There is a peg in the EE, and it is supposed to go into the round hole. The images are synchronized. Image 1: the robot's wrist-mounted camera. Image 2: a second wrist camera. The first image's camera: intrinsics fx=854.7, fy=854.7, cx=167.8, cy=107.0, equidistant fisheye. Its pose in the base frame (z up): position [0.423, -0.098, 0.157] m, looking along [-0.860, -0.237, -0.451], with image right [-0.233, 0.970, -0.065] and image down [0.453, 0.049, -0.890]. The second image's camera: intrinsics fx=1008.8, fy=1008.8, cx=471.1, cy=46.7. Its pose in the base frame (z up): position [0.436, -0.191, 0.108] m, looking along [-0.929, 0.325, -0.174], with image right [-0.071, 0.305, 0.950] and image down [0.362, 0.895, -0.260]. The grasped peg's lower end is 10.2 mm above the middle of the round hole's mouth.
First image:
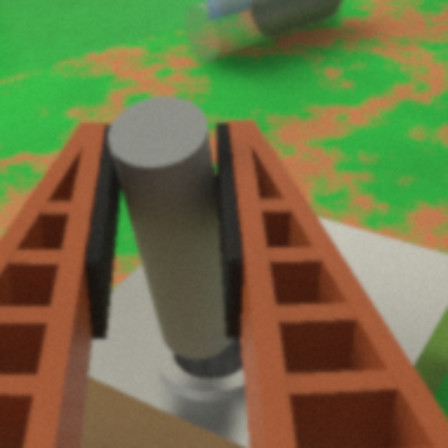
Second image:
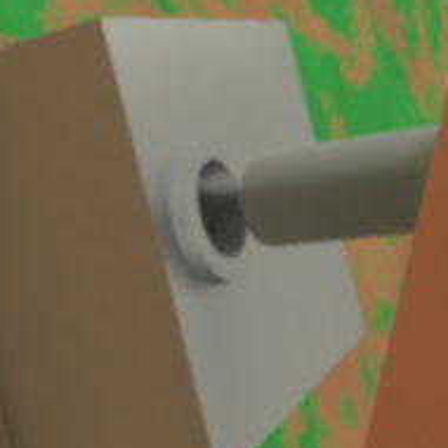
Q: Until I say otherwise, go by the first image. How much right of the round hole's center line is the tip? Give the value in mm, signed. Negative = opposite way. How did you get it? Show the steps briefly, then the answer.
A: Tip at x=198, y=326, round hole at x=212, y=351
Gap along the axis ≈ 10.2 mm
Pushed straight in, it lands at x=201, y=363
Its miss has a component of 12.0 px left
Scale that way ≈ 4.91 px/mm
Offset = 12.0 / 4.91 = 2.4 mm
=> -2.4

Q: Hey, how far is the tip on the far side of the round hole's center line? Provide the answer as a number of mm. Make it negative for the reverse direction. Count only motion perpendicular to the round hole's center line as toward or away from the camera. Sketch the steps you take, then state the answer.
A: The first image: tip at x=198, y=326, round hole at x=212, y=351
The second image: tip at x=270, y=198, round hole at x=222, y=208
Let g be the gap along the axis, d the offset away from the first image's camera, and s the offset to the right in the first image
s ≈ -2.5 mm
In the first image it looks 5.0 mm out along the axis: 0.73 g + 0.69 d + 0.01 s = 5.0
In the second image it looks 0.3 mm across the axis (down is positive): -0.62 d + 0.78 s = 0.3
Solving: g = 10.3 mm, d = -3.6 mm
=> -3.6

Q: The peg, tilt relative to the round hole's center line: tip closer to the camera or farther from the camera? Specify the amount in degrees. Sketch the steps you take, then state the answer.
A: If it were straight, the peg would be seen about 48° from end-on
It's seen about 33° from end-on
Its tail end leans 48 - 33 = 15° closer to the camera, so its tip points farther from the camera
=> farther, 15°

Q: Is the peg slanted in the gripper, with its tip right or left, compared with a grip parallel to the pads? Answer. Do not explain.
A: right

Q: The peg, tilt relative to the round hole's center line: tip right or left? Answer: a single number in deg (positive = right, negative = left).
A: +4

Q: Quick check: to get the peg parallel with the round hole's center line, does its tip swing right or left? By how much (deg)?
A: left, 4°
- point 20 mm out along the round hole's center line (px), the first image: x=208, y=275
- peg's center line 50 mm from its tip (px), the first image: x=161, y=147
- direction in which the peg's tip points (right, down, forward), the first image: [0.14, 0.73, 0.67]
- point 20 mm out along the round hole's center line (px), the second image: x=337, y=179
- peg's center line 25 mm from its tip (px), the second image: x=409, y=181
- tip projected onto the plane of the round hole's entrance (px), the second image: x=211, y=213

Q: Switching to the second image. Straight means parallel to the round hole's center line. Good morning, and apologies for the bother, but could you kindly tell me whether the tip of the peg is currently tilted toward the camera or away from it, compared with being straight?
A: Away
